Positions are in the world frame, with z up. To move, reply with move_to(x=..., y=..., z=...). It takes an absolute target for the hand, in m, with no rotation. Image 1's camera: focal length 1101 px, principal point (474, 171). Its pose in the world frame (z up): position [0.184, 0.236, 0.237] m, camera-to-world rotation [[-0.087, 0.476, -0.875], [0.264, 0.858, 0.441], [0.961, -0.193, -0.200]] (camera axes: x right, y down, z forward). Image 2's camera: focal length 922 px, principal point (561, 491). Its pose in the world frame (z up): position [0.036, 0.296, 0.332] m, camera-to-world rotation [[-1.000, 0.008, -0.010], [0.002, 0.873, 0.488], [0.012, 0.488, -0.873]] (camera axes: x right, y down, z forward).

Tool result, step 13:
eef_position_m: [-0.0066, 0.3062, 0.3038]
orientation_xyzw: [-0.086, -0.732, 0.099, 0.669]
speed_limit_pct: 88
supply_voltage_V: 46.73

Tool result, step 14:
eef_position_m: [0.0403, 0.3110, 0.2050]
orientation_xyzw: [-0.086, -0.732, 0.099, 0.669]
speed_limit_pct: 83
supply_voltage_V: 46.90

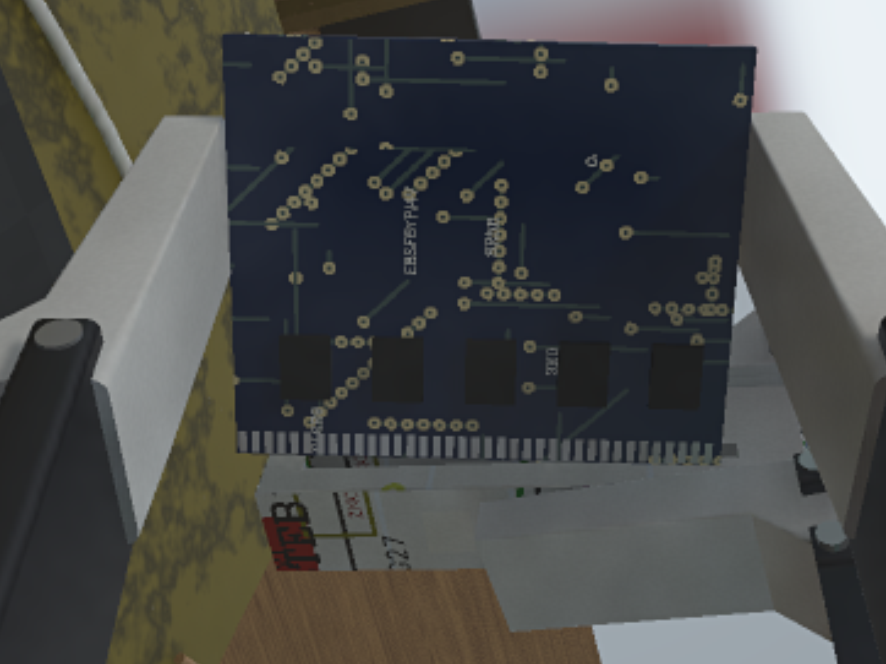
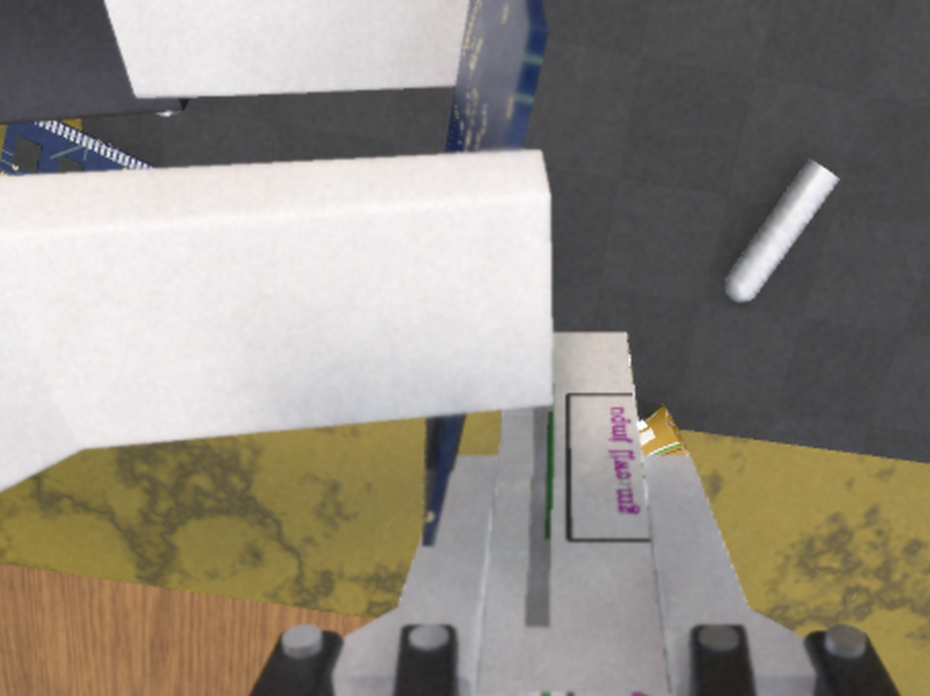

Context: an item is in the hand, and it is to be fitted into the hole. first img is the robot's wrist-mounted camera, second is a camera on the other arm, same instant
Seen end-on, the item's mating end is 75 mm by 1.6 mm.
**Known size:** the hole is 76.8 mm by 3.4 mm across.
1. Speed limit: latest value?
83%
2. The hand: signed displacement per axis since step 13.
[0.0469, 0.0048, -0.0988]
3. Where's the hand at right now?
[0.0403, 0.3110, 0.2050]
